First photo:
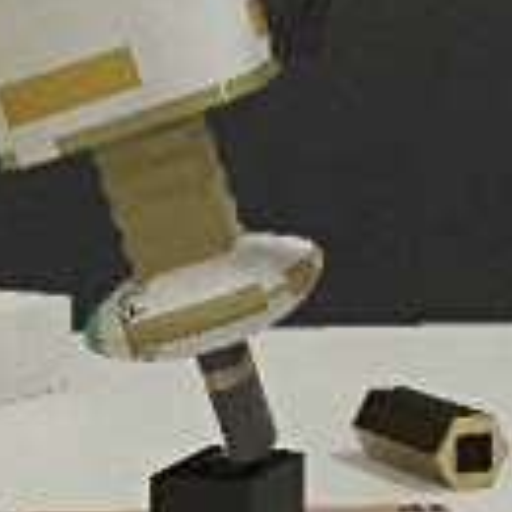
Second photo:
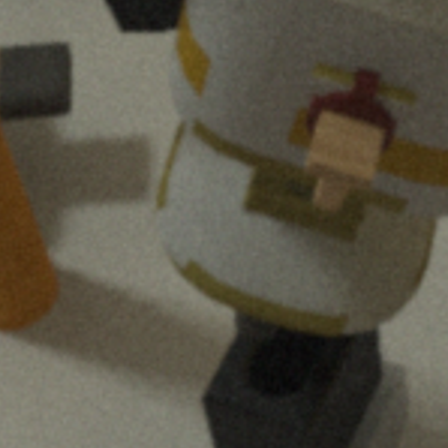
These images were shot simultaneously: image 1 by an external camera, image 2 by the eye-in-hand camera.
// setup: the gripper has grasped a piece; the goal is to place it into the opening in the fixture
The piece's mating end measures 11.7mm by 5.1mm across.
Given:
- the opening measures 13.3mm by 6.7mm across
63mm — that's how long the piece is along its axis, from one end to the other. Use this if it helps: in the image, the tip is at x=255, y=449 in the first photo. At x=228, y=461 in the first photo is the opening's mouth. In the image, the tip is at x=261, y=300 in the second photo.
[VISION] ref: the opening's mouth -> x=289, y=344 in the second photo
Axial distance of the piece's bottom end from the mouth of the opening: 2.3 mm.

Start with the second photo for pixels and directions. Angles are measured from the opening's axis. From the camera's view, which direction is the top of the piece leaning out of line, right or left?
Right
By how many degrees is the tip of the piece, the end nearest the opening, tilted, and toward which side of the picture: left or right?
17° to the left
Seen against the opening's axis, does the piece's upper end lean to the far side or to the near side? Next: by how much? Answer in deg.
near side, 3°
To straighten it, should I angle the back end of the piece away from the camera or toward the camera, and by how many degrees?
Away from the camera, 3 degrees
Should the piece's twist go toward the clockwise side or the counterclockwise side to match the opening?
clockwise
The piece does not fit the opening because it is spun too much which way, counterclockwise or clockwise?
counterclockwise
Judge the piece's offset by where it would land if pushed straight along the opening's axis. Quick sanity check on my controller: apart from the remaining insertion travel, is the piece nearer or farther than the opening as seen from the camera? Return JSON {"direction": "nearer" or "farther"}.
{"direction": "farther"}
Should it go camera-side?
Yes.
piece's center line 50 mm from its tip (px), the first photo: x=120, y=47
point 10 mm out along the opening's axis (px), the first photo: x=227, y=379
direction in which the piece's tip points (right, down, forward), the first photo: [0.32, 0.93, 0.16]
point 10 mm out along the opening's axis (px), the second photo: x=281, y=294
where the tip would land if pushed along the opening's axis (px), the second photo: x=263, y=311
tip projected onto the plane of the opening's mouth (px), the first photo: x=255, y=468
